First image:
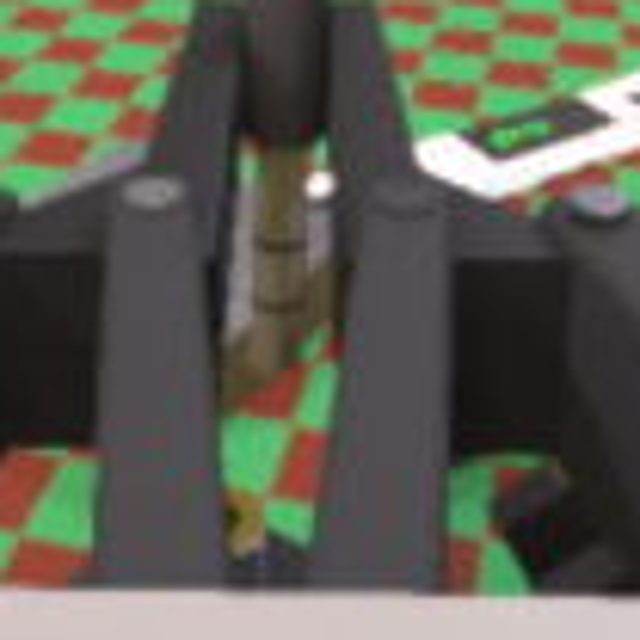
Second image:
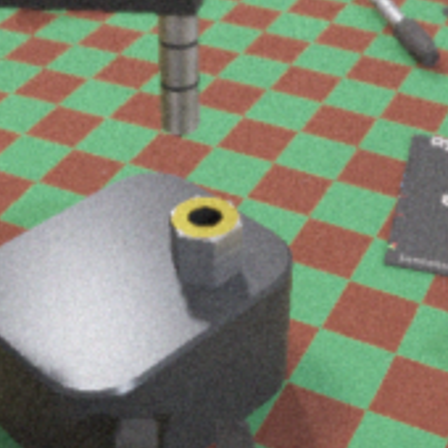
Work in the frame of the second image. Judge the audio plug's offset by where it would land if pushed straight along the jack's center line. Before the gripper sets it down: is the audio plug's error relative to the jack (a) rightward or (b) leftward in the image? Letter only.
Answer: b
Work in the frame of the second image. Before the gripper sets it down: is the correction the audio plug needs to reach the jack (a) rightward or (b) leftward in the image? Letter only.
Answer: a
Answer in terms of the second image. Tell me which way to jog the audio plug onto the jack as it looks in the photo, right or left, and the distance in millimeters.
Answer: Right, 3.9 millimeters
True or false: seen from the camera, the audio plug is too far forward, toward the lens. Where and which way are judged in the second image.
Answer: True
